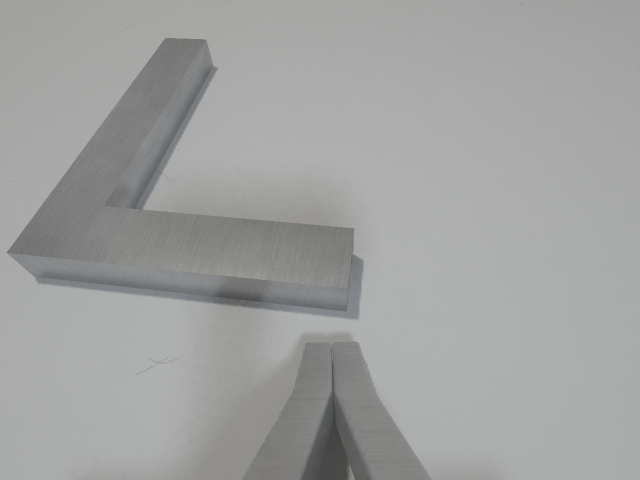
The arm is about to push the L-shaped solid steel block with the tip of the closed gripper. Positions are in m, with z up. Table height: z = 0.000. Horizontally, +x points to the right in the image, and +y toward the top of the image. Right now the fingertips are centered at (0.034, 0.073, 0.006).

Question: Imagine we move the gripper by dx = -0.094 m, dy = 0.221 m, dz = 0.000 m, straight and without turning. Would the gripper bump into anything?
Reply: Yes.

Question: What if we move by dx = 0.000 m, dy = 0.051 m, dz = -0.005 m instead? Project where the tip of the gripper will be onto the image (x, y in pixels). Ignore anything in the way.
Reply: (330, 239)

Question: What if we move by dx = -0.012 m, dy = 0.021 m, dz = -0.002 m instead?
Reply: (297, 302)

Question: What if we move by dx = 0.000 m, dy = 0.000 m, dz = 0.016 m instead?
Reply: (331, 337)

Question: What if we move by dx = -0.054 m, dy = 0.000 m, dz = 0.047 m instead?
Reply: (97, 287)
